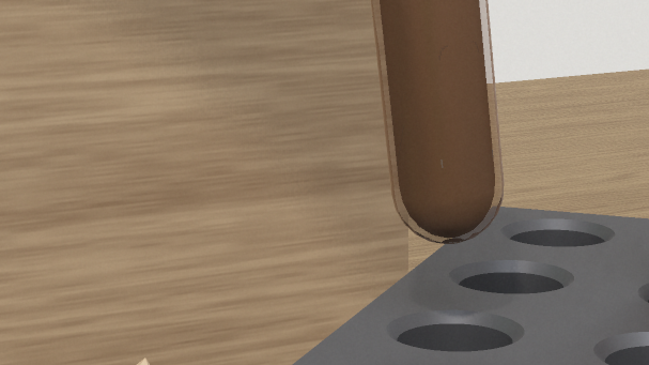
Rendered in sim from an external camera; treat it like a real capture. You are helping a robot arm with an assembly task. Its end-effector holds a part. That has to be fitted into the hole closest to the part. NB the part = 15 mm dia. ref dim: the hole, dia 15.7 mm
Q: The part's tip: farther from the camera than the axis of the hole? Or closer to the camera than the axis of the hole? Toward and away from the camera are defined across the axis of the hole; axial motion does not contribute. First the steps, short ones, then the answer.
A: Leading end at (452, 241), hole at (455, 330)
Gap along the axis ≈ 11.8 mm
Pushed straight in, it lands at (451, 325)
Its miss has a component of 4.8 px farther from the camera
Scale that way ≈ 2.2 px/mm
Offset = 4.8 / 2.2 = 2.2 mm
=> farther

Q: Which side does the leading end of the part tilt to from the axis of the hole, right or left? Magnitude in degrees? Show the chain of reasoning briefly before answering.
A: Leading end at (452, 241)
30 mm back along its center line: (430, 17)
If it were straight, that would be at (456, 15)
The difference has a component of 25.9 px left
At about 7.76 px/mm, that's 25.9 / 7.76 = 3.3 mm
Its rear end leans asin(3.3 / 30) = 6° that way, so its leading end points right
=> 6 deg right

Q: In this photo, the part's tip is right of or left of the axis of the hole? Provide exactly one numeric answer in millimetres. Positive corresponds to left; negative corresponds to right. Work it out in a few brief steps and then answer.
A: Leading end at (452, 241), hole at (455, 330)
Gap along the axis ≈ 11.8 mm
Pushed straight in, it lands at (451, 325)
Its miss has a component of 3.8 px left
Scale that way ≈ 7.4 px/mm
Offset = 3.8 / 7.4 = 0.5 mm
=> 0.5
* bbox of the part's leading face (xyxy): [441, 238, 463, 244]
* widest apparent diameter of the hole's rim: 116 px
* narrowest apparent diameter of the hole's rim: 35 px
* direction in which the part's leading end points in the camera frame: [0.12, 0.95, 0.28]
